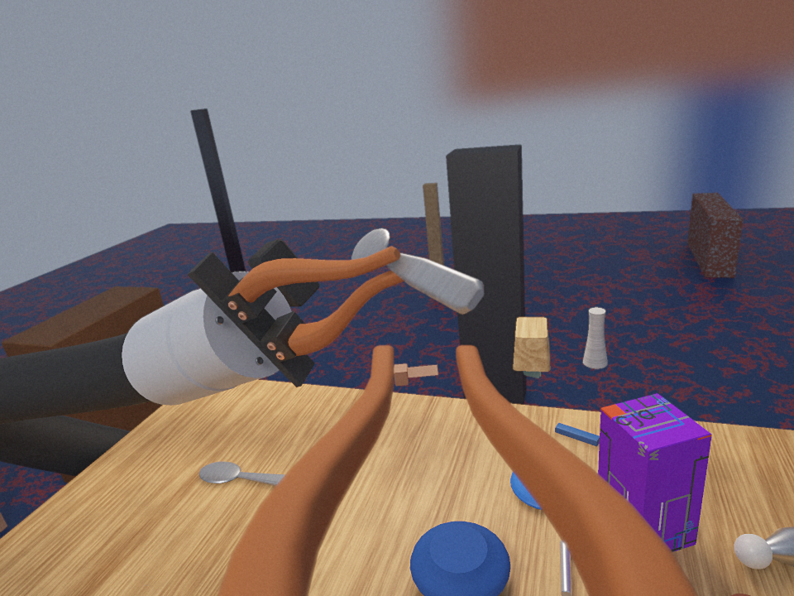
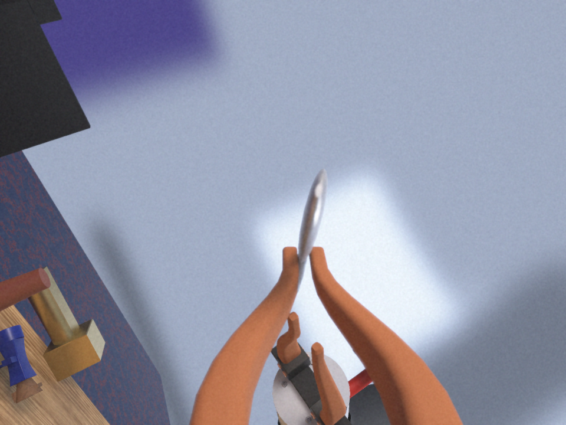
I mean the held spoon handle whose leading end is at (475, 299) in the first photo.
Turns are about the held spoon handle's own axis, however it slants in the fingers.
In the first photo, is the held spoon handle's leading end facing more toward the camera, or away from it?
Toward
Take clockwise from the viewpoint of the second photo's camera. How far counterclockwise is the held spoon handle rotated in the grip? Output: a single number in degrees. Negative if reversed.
-14.3
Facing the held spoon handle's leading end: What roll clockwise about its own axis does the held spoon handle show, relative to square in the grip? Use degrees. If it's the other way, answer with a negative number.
-14.3
